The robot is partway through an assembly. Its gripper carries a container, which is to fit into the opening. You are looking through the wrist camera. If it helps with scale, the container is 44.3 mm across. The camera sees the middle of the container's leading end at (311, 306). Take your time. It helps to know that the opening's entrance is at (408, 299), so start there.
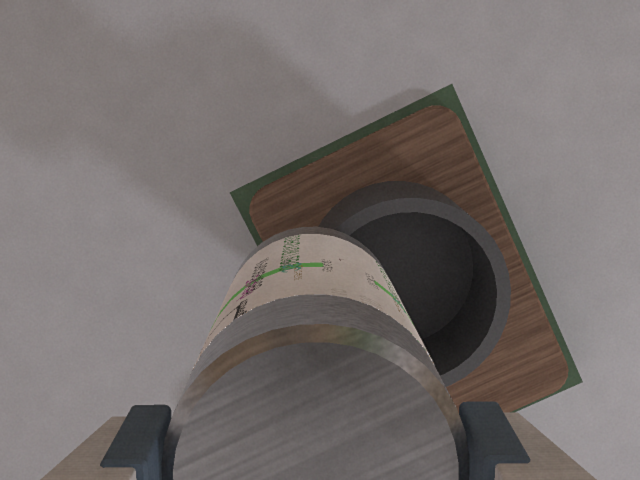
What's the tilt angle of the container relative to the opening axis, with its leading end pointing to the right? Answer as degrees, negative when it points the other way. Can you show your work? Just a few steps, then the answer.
Leading end at (311, 306)
50 mm back along its center line: (313, 368)
If it were straight, that would be at (310, 379)
The difference has a component of 4.9 px to the right
At about 4.89 px/mm, that's 4.9 / 4.89 = 1.0 mm
Its back end leans asin(1.0 / 50) = 1° that way, so its leading end points to the left
Answer: -1
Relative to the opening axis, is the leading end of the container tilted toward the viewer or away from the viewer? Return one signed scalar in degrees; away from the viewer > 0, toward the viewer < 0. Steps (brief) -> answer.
If it were straight, the container would be seen about 17° from end-on
It's seen about 15° from end-on
Its back end leans 17 - 15 = 2° toward the viewer, so its leading end points away from the viewer
Answer: 2
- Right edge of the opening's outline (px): (495, 280)
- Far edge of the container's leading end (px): (326, 375)
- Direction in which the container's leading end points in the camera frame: [-0.02, -0.16, 0.99]
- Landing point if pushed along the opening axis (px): (311, 301)
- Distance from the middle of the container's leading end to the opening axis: 27.0 mm
